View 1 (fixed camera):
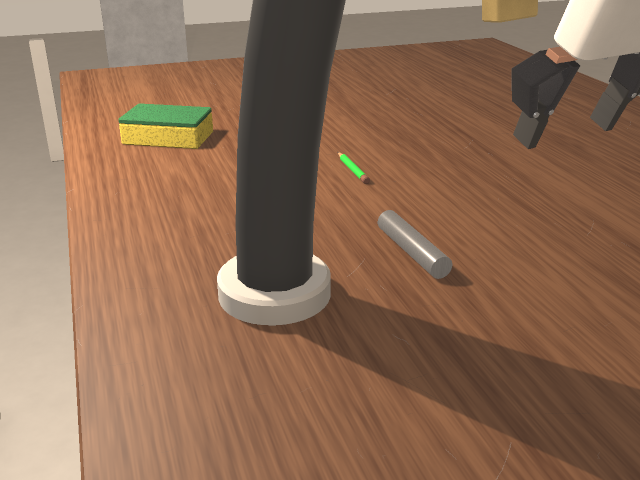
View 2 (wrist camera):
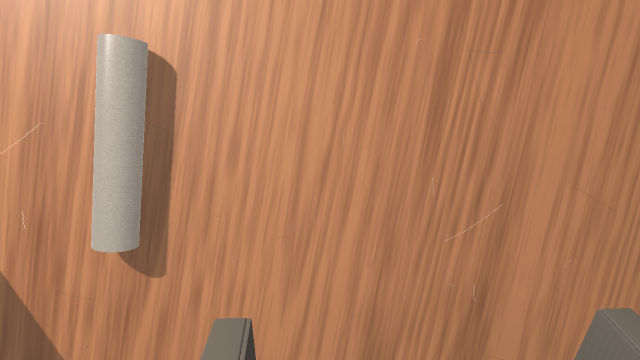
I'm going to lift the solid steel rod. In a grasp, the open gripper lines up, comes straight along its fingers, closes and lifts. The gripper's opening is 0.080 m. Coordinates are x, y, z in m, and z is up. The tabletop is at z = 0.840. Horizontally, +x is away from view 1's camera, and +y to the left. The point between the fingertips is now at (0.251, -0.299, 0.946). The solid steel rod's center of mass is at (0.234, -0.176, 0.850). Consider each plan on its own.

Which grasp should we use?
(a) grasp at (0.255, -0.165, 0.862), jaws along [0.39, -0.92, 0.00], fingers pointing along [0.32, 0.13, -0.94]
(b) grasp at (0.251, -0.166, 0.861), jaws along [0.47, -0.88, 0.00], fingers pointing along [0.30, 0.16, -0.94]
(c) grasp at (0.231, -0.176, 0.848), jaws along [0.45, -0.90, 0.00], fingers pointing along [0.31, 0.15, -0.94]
(c)

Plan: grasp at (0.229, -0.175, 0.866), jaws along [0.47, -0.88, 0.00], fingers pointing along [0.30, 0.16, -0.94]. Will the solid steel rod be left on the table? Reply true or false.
true

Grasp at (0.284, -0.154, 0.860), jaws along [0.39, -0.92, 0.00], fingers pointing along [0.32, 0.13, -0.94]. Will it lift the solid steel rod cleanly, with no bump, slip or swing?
No.

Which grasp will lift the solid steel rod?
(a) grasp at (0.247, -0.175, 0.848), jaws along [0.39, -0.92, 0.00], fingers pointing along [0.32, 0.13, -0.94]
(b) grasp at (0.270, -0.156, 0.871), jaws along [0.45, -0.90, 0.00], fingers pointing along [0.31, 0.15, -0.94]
(a)

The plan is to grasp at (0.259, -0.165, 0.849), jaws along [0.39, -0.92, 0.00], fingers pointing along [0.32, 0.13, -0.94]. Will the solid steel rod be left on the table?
No

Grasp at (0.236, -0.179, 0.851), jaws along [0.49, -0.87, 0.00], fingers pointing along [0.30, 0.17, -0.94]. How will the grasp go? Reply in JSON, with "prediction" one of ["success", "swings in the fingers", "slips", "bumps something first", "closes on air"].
{"prediction": "success"}

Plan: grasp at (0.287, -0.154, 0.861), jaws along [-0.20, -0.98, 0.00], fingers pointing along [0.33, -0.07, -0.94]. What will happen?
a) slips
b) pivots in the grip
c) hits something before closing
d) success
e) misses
a

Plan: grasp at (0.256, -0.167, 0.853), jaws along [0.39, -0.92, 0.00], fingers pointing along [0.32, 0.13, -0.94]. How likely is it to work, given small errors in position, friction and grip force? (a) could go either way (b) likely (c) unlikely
b

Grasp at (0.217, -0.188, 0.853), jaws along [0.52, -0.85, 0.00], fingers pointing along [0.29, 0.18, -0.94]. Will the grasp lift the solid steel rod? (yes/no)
yes
